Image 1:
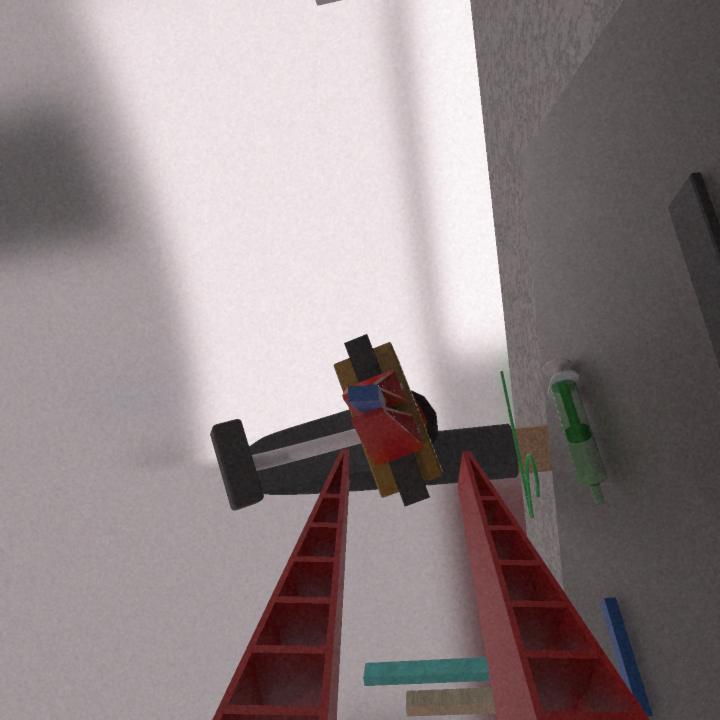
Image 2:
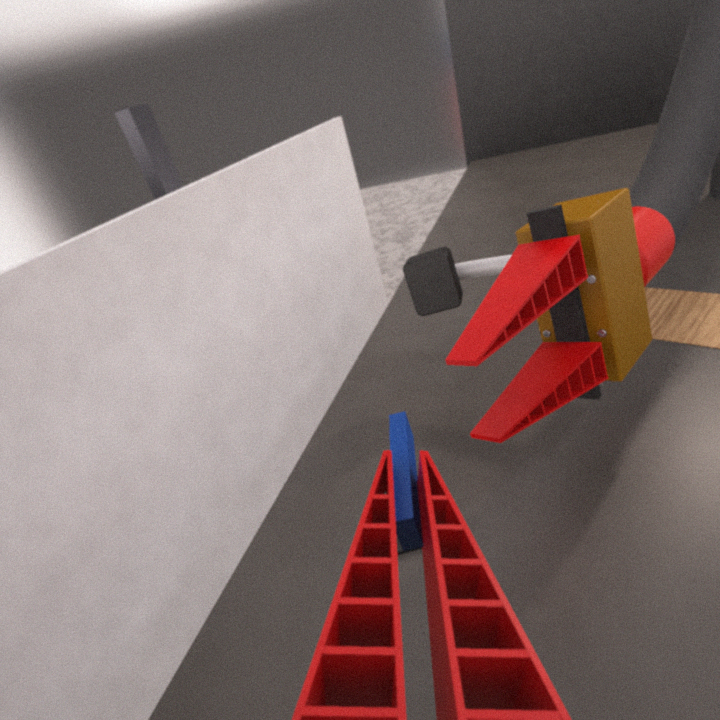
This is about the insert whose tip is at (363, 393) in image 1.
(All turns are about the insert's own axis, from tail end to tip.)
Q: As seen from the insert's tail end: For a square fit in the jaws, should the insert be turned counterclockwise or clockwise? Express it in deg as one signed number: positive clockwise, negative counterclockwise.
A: 18
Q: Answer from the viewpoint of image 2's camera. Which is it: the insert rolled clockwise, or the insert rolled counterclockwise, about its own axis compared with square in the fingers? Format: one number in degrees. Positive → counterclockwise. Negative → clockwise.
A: 18
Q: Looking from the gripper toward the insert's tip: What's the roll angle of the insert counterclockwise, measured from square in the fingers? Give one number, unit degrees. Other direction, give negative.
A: 18
